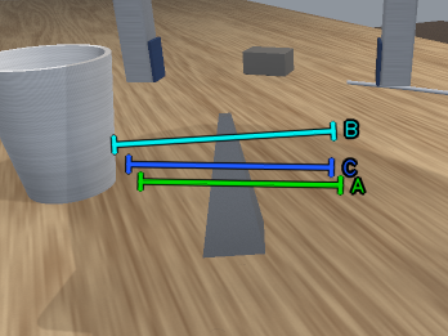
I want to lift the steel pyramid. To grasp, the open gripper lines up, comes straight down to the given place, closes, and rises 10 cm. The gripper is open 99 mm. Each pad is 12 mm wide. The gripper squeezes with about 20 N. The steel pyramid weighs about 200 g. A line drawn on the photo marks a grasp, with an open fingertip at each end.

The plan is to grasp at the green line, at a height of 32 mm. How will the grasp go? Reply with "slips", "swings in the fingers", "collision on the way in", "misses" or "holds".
holds
